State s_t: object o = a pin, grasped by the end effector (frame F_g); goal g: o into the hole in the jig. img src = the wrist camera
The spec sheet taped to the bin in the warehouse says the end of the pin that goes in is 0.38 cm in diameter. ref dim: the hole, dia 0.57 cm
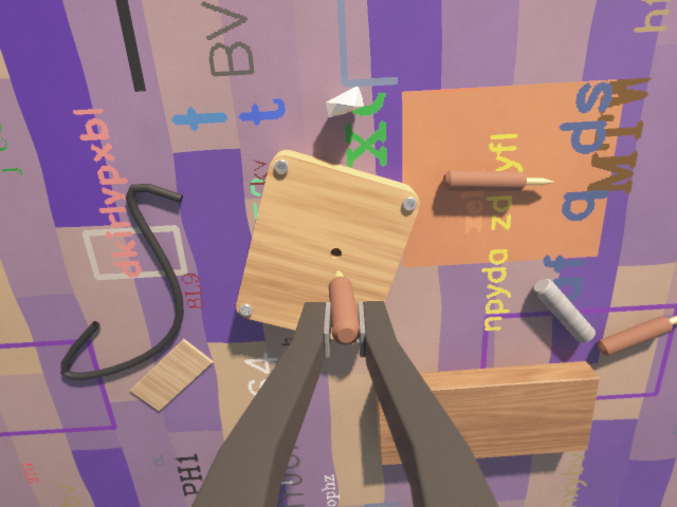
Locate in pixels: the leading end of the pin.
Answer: [338, 271]
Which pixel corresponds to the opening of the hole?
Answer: [336, 253]
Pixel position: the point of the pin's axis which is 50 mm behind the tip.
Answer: [345, 328]
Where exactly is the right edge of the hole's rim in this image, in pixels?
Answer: [341, 253]
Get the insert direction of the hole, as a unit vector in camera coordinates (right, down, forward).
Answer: [-0.03, -0.36, 0.93]
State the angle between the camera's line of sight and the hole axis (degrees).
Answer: 22°
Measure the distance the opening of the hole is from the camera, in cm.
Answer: 21.8 cm
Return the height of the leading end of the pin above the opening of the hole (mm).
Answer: 21.5 mm
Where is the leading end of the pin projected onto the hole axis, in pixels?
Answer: [336, 271]
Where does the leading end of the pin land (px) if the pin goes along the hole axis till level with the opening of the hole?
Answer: [337, 253]
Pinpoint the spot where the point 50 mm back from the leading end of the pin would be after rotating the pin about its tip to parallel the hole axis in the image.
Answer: [340, 329]
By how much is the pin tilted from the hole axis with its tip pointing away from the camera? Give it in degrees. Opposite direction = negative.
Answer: +1
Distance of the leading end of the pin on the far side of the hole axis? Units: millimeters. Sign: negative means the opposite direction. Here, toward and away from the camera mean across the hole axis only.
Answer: 0.0
